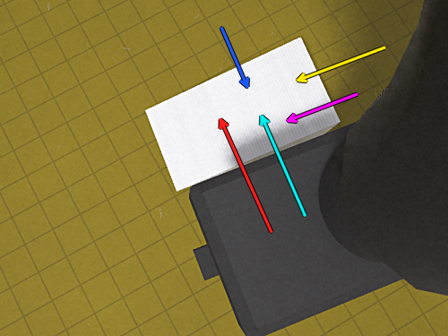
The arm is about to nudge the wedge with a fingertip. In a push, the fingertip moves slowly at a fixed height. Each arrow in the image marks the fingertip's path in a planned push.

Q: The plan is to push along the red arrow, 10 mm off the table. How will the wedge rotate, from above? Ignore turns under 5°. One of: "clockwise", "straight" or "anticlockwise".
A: clockwise
